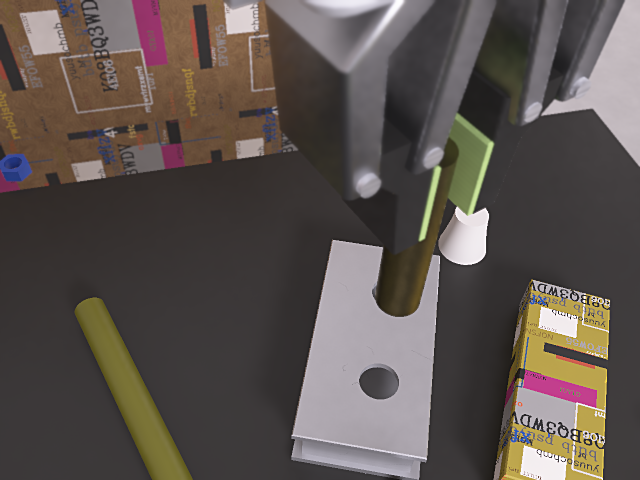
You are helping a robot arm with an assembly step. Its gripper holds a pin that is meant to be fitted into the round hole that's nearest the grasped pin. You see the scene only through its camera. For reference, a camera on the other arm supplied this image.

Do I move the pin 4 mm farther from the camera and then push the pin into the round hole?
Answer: Yes. It's already straight, so go ahead.
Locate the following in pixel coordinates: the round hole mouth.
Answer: x=379, y=381
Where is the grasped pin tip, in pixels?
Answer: x=397, y=298
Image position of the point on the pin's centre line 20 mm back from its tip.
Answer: x=406, y=255
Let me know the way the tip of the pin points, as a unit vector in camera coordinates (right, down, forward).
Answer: [-0.04, 0.65, 0.76]
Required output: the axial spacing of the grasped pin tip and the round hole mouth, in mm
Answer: 58 mm
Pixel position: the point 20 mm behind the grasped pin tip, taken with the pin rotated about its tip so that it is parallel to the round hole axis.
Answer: x=406, y=255
